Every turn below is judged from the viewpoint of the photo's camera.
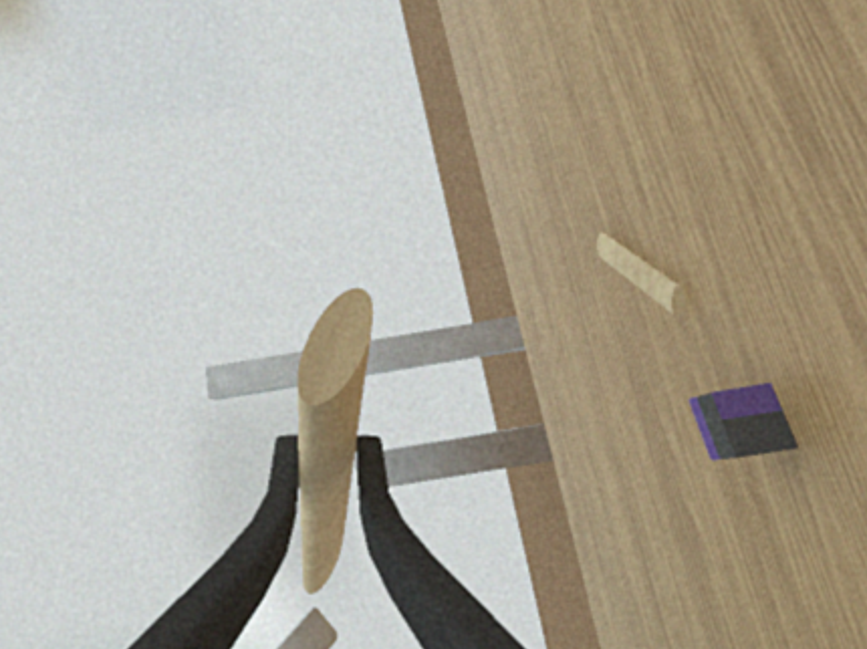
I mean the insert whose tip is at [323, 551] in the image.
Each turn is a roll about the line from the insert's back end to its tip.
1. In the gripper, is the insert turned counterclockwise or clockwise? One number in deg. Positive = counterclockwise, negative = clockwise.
-21
